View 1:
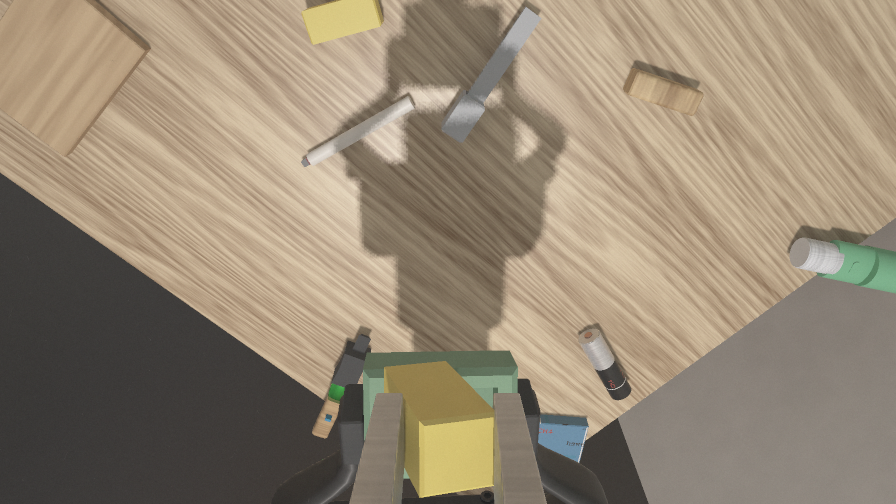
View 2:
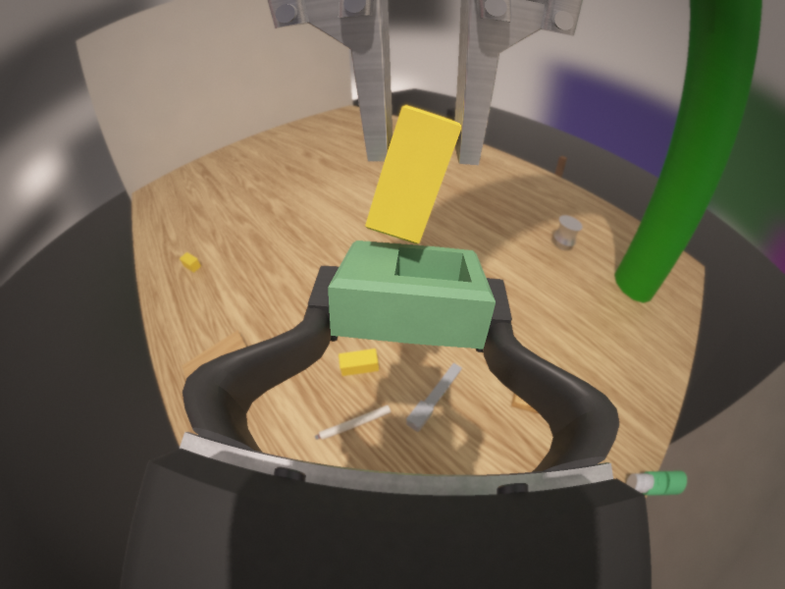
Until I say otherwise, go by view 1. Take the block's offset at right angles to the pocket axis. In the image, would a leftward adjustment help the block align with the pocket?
No
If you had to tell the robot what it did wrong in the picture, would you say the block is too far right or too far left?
I'd say it's too far left.
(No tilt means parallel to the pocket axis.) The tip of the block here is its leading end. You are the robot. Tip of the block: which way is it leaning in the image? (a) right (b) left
b
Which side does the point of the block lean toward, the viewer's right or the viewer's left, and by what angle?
The viewer's left, 14°
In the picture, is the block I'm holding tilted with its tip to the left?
Yes
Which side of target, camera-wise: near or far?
Near.
